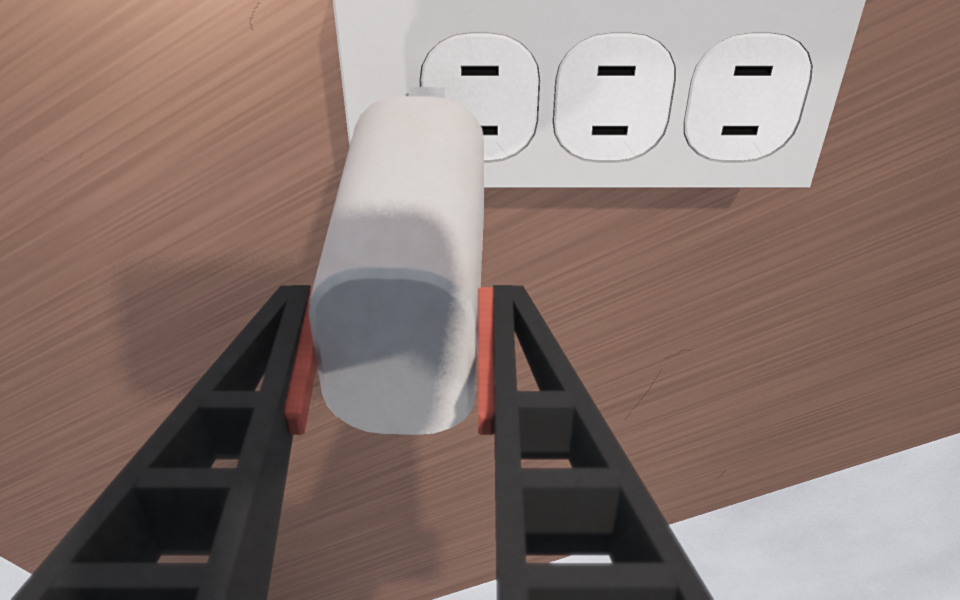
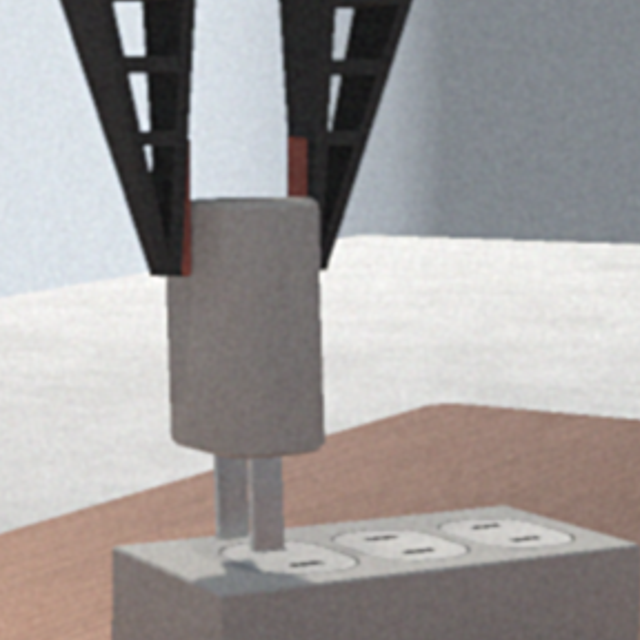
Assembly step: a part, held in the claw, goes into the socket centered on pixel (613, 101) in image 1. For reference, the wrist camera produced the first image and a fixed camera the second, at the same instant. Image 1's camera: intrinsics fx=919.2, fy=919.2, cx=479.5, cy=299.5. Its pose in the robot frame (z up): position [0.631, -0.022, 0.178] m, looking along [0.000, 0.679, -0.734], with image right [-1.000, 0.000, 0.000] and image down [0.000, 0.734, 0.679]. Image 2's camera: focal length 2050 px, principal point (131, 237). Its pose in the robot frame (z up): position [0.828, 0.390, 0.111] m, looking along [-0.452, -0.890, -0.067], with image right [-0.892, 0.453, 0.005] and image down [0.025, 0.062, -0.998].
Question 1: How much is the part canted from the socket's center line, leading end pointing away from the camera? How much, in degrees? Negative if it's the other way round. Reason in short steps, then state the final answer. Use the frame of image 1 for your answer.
If it were straight, the part would be seen about 32° from end-on
It's seen about 31° from end-on
Its tail end leans 32 - 31 = 1° closer to the camera, so its leading end points farther from the camera
Answer: 1
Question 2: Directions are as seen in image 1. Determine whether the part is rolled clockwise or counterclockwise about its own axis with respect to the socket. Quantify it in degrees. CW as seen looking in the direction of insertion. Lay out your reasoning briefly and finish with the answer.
Across its leading end, its midline runs from (412, 120) to (446, 121)
Matched to the socket, that would run from (412, 120) to (446, 121)
So it's rolled about 0°
Answer: 0°
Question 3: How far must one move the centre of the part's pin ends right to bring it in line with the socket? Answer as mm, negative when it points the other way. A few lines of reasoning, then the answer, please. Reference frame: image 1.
Leading end at (429, 120), socket at (613, 101)
Gap along the axis ≈ 3.6 mm
Pushed straight in, it lands at (429, 110)
Its miss has a component of 183.5 px left
Scale that way ≈ 5.33 px/mm
Offset = 183.5 / 5.33 = 34.4 mm
Answer: 34.4
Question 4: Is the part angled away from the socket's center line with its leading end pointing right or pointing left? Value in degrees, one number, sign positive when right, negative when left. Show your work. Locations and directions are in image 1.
Leading end at (429, 120)
50 mm back along its center line: (403, 297)
If it were straight, that would be at (415, 304)
The difference has a component of 10.0 px left
At about 6.84 px/mm, that's 10.0 / 6.84 = 1.5 mm
Its tail end leans asin(1.5 / 50) = 2° that way, so its leading end points right
Answer: 2
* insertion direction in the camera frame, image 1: [0.00, -0.68, 0.73]
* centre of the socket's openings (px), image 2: (400, 544)
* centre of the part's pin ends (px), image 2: (250, 544)
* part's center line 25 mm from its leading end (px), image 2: (245, 409)
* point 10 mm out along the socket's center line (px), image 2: (400, 492)
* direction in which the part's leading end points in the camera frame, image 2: [0.04, 1.00, 0.06]
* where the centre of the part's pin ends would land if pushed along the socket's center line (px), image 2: (249, 564)
